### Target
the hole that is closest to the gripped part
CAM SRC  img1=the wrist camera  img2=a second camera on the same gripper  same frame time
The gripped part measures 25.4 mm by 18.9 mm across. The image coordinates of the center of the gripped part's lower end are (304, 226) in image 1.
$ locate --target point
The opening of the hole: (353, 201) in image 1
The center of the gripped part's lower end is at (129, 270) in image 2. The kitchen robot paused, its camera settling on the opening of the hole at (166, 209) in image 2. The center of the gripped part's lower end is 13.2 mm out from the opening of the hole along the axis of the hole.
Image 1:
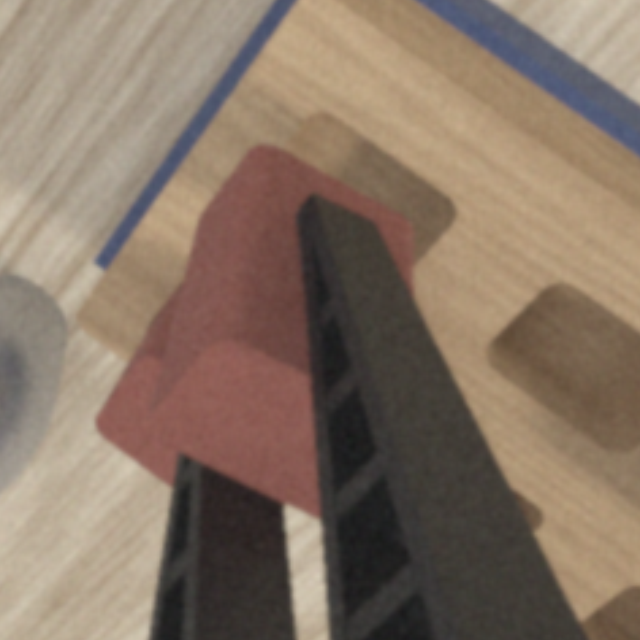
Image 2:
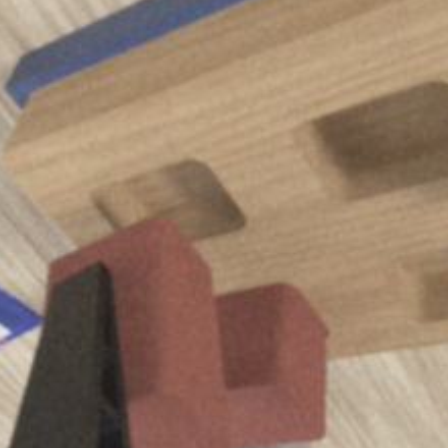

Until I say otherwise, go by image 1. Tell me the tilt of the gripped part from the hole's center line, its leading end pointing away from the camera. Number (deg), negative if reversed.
-5.8
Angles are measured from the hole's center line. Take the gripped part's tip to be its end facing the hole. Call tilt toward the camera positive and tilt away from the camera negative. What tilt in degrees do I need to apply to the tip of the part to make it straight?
-5.8°
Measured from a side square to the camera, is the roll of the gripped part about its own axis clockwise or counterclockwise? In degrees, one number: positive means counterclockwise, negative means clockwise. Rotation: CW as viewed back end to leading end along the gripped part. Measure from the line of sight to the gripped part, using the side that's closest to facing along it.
-26.6
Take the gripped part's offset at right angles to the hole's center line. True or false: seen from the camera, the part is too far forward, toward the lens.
True
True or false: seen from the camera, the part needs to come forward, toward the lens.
False
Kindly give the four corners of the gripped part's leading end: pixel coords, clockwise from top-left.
(259, 136), (421, 226), (345, 309), (190, 226)
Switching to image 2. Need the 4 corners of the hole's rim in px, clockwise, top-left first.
(82, 192), (200, 154), (253, 227), (137, 256)
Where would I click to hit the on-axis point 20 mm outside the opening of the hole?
(146, 295)
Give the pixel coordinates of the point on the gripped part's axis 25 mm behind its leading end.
(129, 393)
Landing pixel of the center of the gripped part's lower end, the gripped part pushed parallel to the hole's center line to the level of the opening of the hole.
(143, 216)
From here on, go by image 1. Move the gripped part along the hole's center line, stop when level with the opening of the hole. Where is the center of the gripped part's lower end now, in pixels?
(324, 180)
